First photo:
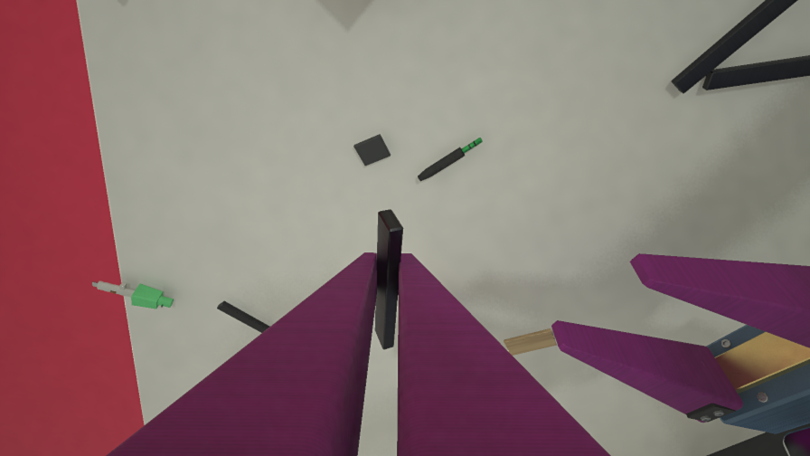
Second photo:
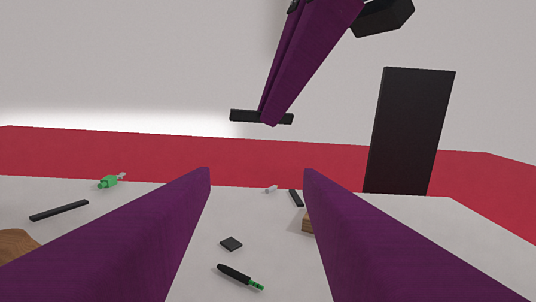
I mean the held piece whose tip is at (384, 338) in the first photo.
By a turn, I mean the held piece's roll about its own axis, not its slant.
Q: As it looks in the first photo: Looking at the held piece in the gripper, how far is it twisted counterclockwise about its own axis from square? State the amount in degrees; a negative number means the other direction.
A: 22

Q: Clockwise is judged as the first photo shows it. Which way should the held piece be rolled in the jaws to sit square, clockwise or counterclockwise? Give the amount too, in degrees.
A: Clockwise, 22°

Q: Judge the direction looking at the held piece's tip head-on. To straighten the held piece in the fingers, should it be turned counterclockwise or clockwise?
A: Counterclockwise

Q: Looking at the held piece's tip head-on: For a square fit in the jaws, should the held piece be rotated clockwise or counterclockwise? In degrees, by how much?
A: Counterclockwise, 22°
